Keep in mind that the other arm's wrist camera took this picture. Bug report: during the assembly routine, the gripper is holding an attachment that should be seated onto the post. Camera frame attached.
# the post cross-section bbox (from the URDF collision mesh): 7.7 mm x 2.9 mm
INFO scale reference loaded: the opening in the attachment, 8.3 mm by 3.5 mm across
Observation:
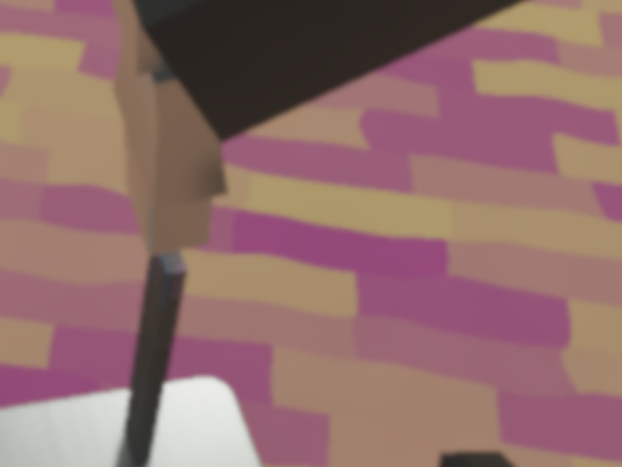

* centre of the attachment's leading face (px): (166, 213)
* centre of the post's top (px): (169, 251)
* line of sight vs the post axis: 43 deg
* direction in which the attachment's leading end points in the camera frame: [0.09, 0.54, 0.84]
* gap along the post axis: 7.8 mm
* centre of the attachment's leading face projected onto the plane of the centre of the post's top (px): (159, 252)
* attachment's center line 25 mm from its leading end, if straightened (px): (190, 63)
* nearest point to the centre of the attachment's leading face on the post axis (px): (176, 212)
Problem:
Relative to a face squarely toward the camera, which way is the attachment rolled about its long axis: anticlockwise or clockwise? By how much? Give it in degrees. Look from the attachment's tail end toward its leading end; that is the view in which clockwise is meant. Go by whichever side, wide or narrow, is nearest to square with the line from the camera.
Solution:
anticlockwise, 16 deg
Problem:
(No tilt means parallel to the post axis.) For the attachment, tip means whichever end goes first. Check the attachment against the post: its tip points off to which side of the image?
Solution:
Right
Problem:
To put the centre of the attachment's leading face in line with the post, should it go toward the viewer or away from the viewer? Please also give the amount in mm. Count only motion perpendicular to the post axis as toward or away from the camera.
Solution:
away, 0.5 mm
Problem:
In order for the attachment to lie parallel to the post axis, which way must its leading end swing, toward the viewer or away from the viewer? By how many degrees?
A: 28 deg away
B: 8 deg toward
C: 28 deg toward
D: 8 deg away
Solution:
B
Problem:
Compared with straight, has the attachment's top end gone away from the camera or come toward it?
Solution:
Toward
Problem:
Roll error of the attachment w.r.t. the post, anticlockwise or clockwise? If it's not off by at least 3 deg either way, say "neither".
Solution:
neither
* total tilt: 9 deg
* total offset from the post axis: 1.4 mm
